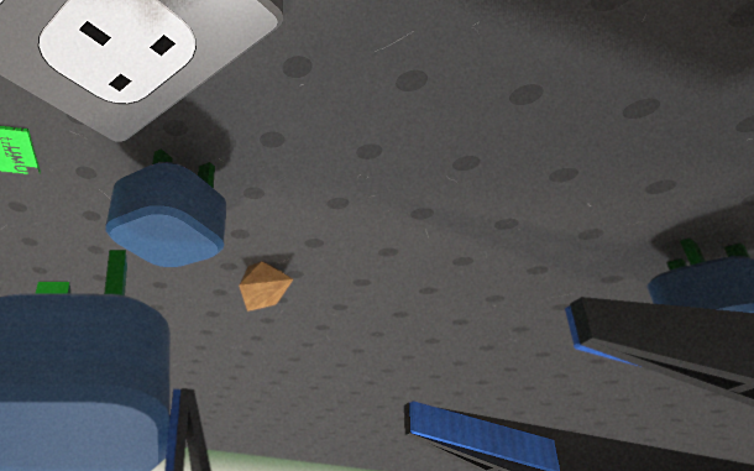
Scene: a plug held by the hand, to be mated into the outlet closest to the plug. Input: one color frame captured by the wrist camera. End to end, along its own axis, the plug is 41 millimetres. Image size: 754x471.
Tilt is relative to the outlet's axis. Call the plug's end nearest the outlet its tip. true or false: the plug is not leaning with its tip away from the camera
false
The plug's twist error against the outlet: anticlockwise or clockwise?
The twist error is anticlockwise.
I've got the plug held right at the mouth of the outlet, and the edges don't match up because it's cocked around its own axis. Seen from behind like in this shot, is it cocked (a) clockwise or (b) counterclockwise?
b
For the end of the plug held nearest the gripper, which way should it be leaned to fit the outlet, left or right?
left
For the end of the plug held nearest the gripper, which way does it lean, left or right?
right
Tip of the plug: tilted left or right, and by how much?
Left by 2°
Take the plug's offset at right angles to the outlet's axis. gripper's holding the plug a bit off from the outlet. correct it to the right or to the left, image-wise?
to the left
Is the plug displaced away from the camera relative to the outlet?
Yes
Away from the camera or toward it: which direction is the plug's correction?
Toward the camera.
